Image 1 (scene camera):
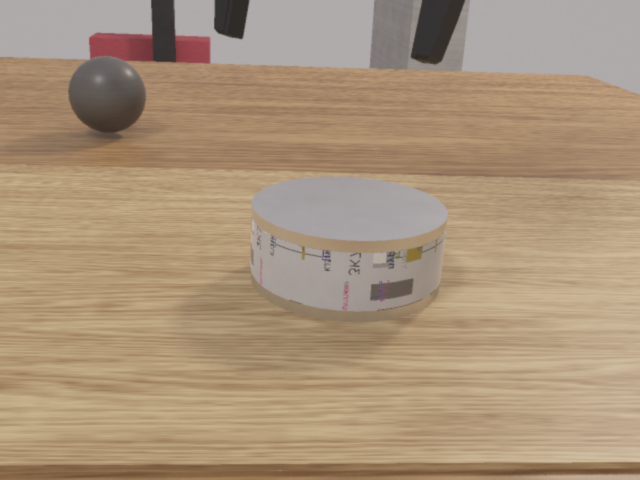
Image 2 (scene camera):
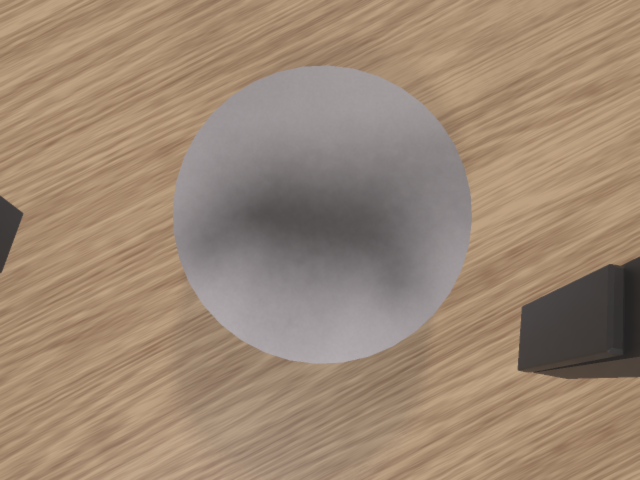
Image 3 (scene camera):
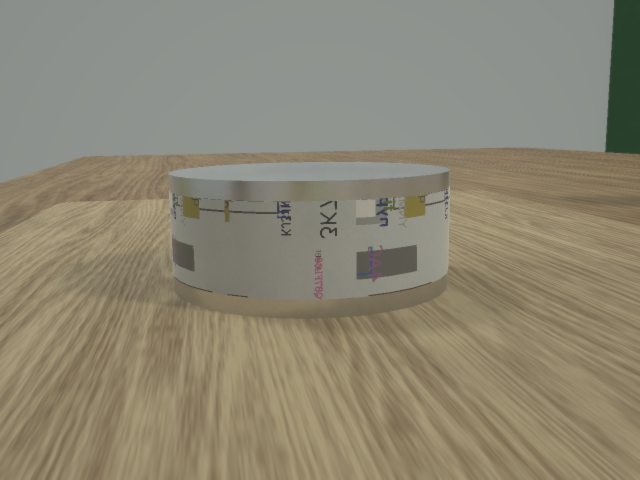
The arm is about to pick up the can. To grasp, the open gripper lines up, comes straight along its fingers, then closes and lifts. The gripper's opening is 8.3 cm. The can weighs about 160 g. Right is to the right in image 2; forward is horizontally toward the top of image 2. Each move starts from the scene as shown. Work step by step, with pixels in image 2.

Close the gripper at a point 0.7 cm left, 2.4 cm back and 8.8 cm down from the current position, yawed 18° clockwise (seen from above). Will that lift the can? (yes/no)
Open fingertips: [155, 293] and [385, 419]
Their height above the table: 1.4 cm
Way in: clear.
The fingers overlap it by 2.3 cm from their tips.
They meet a corner or a slope.
That's too steep for friction to hold.
Answer: no

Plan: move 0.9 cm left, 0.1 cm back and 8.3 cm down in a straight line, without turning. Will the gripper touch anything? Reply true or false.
Path of the gripper's tip: [265, 290] to [261, 284]
Height above the table: 10.2 cm to 1.9 cm
After 6.7 cm, a finger hits the can at [411, 295].
Answer: true
